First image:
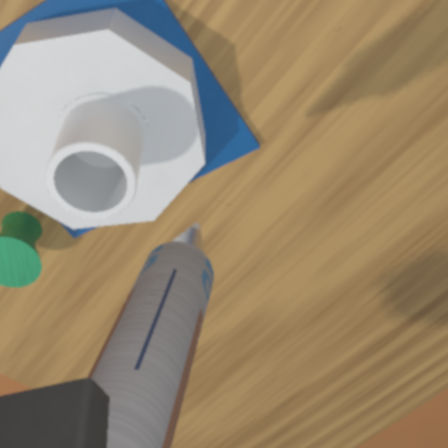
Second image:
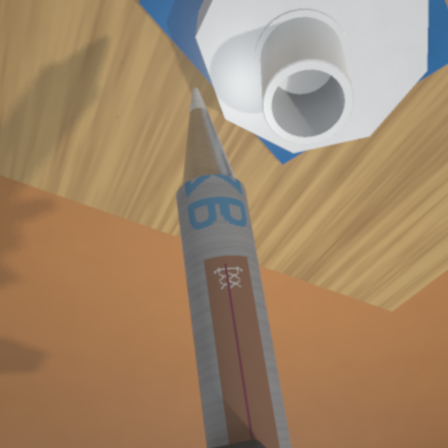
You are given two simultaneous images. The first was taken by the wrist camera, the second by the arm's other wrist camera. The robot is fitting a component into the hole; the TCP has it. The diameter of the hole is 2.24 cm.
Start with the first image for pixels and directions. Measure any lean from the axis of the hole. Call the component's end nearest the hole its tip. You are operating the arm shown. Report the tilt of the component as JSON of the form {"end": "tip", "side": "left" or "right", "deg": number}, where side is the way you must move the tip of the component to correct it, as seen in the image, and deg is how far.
{"end": "tip", "side": "left", "deg": 9}
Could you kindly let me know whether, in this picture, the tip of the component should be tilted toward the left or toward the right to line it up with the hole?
The tip should be tilted toward the left.
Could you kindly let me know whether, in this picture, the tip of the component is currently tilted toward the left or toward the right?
The tip is tilted toward the right.
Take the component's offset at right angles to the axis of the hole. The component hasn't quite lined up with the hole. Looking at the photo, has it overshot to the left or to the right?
It has overshot to the right.
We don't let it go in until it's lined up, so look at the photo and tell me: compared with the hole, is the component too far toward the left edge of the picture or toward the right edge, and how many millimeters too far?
Toward the right edge, 33.2 mm
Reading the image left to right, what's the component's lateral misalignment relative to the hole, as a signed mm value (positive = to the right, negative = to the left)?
+33.2 mm
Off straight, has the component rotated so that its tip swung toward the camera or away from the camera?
Away from the camera
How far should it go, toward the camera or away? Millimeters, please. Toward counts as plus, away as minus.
+6.1 mm
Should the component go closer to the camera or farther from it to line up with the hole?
Closer
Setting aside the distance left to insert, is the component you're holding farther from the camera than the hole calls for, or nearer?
Farther
